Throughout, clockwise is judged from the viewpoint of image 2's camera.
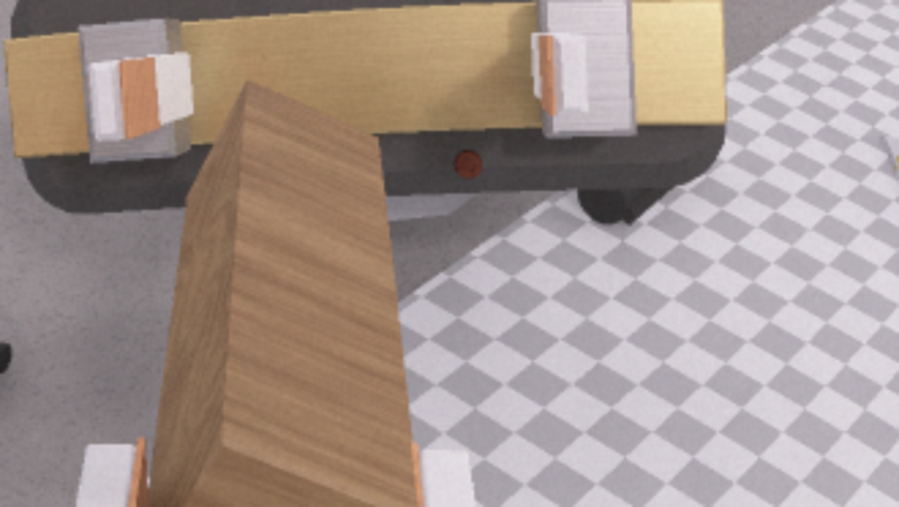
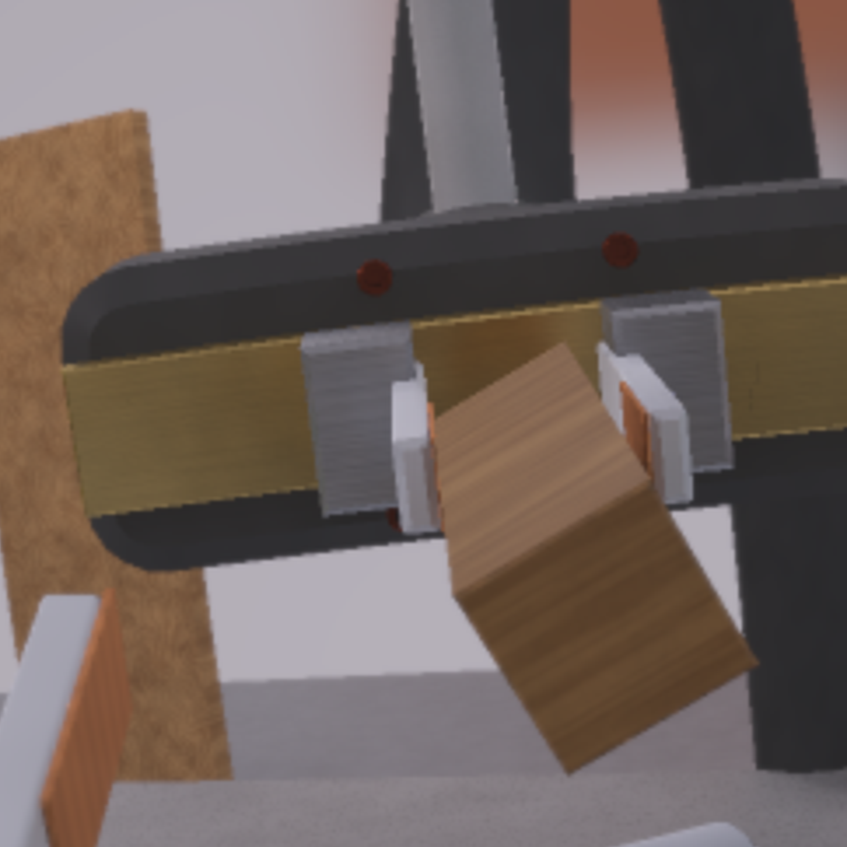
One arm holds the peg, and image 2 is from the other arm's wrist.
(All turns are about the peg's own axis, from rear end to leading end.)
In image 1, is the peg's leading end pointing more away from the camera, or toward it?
Away
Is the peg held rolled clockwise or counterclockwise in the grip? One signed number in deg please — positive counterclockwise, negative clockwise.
24.9
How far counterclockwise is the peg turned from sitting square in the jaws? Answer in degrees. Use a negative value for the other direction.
24.9
